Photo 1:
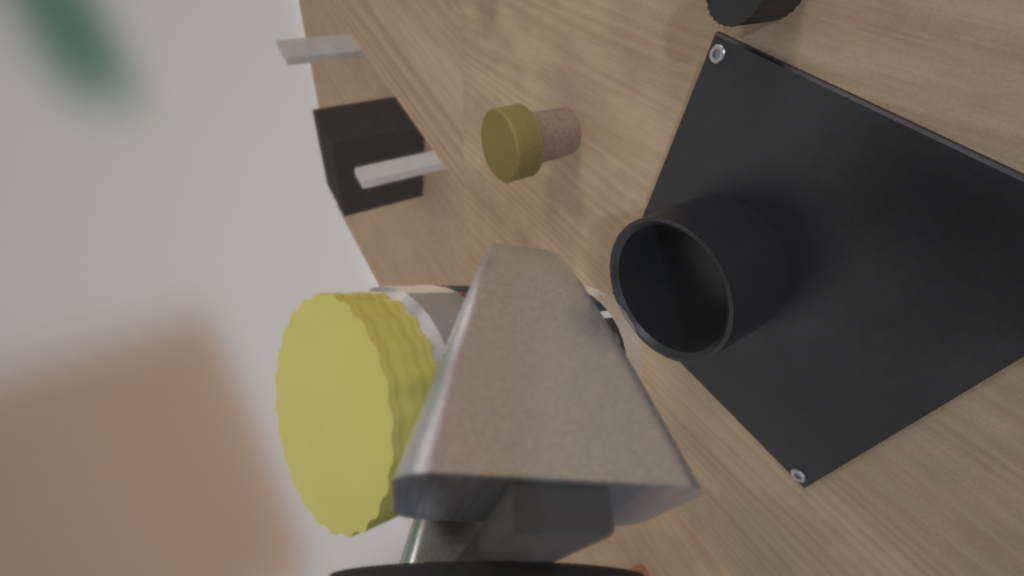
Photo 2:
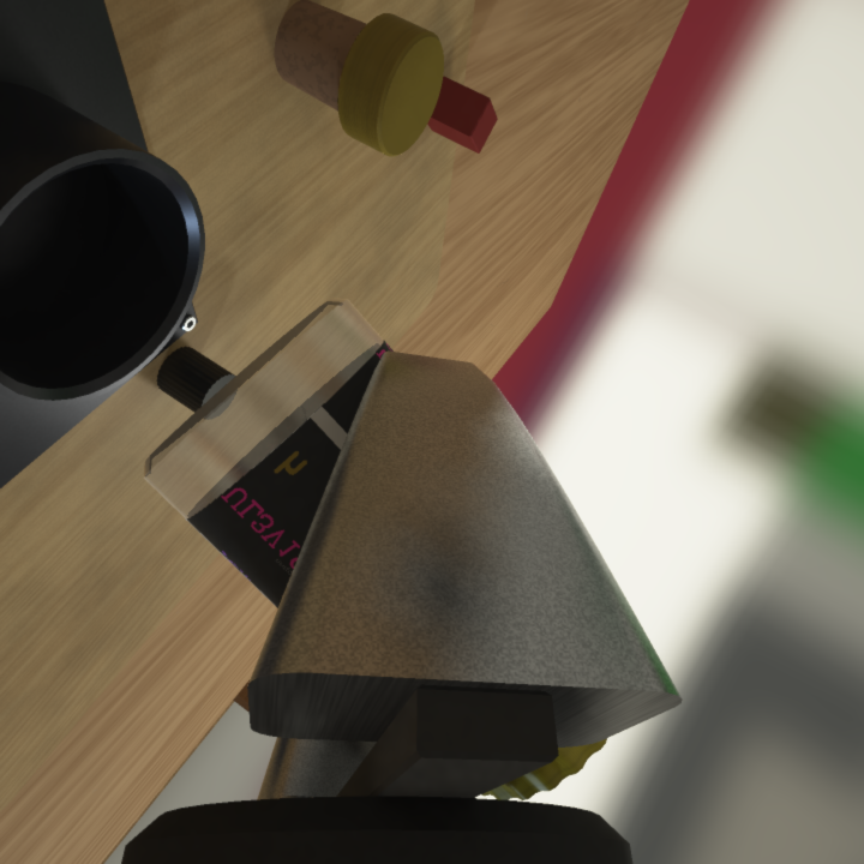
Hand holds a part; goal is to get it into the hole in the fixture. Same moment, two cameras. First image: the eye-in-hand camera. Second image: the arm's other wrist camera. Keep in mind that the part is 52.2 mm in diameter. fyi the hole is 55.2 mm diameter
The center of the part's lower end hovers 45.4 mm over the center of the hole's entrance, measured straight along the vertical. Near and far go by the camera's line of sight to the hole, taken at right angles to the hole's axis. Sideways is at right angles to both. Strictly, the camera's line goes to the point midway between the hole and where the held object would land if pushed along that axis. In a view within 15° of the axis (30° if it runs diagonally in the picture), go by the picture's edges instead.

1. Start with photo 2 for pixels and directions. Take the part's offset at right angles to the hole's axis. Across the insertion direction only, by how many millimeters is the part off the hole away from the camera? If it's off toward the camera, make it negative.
-8.9 mm

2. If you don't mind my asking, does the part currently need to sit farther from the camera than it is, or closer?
farther

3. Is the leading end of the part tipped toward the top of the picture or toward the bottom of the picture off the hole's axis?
Up

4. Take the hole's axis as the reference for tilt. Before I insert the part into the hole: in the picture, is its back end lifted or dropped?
Dropped

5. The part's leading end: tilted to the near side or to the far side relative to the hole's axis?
Near side

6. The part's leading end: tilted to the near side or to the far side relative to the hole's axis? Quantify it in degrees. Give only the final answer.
Near side, 25.0 degrees

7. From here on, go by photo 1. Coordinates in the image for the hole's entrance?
(663, 292)

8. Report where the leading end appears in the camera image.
(578, 355)

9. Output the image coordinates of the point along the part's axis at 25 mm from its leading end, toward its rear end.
(537, 364)

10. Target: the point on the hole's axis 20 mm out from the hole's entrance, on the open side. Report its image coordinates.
(627, 309)

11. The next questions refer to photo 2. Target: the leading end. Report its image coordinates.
(242, 378)

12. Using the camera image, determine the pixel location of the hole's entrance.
(103, 287)

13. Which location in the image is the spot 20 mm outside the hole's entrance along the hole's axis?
(170, 330)

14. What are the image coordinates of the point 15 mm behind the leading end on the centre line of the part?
(294, 433)

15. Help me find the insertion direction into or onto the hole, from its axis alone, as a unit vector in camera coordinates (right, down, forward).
[-0.84, -0.51, 0.20]

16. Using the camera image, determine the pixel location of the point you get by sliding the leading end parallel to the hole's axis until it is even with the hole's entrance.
(76, 272)

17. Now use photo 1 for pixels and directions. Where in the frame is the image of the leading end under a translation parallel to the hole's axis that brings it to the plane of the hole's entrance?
(663, 311)

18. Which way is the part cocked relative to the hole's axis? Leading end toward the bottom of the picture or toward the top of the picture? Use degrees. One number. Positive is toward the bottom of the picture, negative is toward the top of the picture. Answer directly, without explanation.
8.7

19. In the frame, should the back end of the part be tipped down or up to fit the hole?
down
